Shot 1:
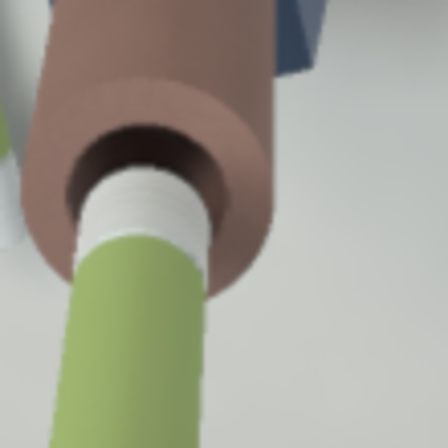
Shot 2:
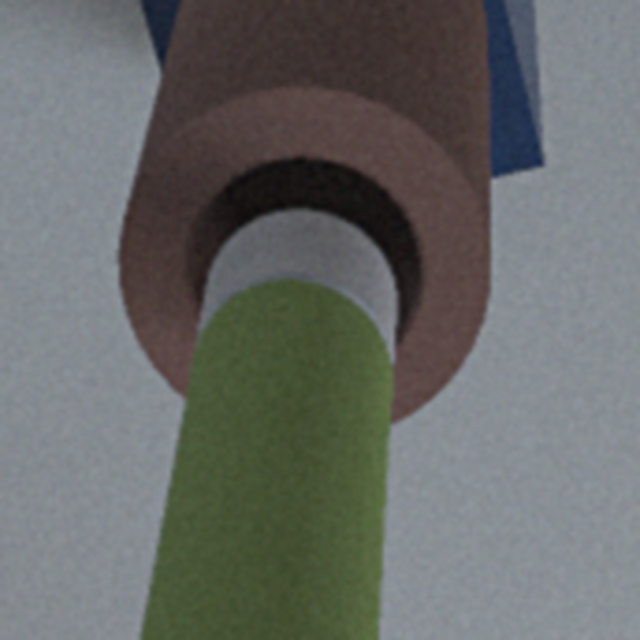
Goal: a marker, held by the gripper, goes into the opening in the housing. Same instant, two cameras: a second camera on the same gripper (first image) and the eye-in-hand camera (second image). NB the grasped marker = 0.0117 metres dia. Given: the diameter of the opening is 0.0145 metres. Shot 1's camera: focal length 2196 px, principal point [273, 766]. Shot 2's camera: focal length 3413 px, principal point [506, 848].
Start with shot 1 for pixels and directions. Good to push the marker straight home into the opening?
Yes. It's lined up and straight, so push it straight in.
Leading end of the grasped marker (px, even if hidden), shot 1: [145, 223]
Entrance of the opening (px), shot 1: [147, 199]
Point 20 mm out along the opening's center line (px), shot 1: [137, 308]
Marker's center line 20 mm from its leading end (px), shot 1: [135, 336]
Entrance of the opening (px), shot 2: [305, 270]
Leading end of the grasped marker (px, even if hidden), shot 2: [302, 296]
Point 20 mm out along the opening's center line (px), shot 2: [290, 389]
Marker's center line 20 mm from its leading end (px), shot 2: [287, 419]
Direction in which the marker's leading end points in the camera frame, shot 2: [-0.01, -0.49, 0.87]
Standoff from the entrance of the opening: 5 mm
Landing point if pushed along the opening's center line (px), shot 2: [305, 270]
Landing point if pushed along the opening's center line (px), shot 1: [147, 199]
